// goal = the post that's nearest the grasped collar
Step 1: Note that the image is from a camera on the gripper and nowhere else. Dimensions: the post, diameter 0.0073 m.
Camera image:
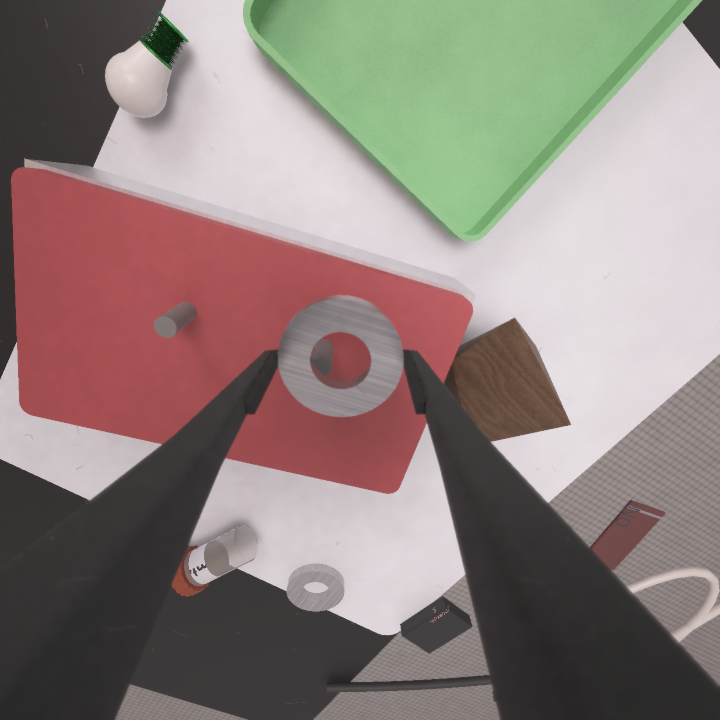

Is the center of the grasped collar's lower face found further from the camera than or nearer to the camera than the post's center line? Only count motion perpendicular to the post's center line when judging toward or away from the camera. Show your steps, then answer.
Leading end at (341, 354), post at (320, 367)
Gap along the axis ≈ 9.2 mm
Pushed straight on, it lands at (342, 344)
Its miss has a component of 25.3 px nearer to the camera
Scale that way ≈ 2.68 px/mm
Offset = 25.3 / 2.68 = 9.4 mm
Answer: nearer
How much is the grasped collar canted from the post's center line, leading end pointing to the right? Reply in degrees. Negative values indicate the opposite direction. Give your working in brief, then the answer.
Leading end at (341, 354)
10 mm back along its center line: (340, 366)
If it were straight, that would be at (341, 367)
The difference has a component of 1.0 px to the left
At about 3.38 px/mm, that's 1.0 / 3.38 = 0.3 mm
Its back end leans asin(0.3 / 10) = 2° that way, so its leading end points to the right
Answer: 2
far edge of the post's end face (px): (319, 376)
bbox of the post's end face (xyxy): [310, 357, 331, 376]
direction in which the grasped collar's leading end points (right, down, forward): [0.00, -0.35, 0.93]
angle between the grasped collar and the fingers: 1°
